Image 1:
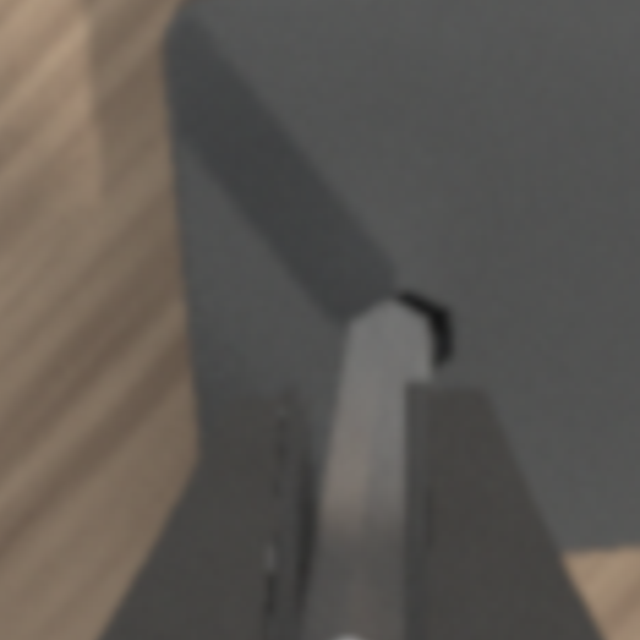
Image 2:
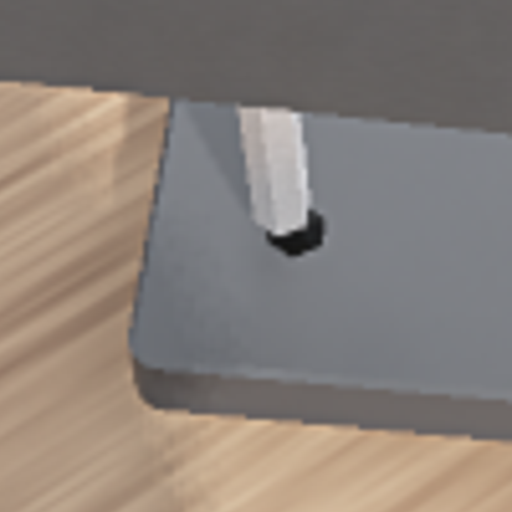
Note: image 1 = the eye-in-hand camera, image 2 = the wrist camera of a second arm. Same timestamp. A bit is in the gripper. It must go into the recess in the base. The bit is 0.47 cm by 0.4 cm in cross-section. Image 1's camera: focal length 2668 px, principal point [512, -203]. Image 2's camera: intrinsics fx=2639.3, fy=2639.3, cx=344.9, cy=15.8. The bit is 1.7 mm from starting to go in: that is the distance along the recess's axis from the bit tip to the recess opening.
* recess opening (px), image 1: [411, 336]
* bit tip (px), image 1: [390, 340]
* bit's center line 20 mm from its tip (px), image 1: [374, 484]
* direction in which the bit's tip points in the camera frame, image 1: [-0.01, -0.13, 0.99]
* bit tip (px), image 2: [282, 213]
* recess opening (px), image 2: [295, 230]
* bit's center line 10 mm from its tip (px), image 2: [273, 144]
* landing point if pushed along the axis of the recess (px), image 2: [283, 224]
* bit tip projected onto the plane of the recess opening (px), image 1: [390, 330]

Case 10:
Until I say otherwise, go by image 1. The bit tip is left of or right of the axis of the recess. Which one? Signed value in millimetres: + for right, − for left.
-1

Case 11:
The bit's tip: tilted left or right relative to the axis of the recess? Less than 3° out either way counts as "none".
none

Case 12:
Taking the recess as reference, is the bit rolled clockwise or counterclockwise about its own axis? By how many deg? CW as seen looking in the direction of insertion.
2° clockwise

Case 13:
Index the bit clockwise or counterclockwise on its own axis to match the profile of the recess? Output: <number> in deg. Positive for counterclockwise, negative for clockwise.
2
